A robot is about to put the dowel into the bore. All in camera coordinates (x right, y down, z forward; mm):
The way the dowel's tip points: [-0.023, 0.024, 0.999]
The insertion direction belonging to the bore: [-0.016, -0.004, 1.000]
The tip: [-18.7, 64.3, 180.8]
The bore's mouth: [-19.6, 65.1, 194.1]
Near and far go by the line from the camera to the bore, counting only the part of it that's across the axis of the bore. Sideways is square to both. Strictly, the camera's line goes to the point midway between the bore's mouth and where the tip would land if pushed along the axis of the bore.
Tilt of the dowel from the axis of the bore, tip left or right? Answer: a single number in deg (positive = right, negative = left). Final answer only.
0
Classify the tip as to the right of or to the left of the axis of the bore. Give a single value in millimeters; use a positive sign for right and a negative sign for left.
0.5
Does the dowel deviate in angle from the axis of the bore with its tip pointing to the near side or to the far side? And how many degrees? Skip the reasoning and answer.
far side, 2°
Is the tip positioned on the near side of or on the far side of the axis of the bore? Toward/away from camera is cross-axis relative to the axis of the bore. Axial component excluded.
near side
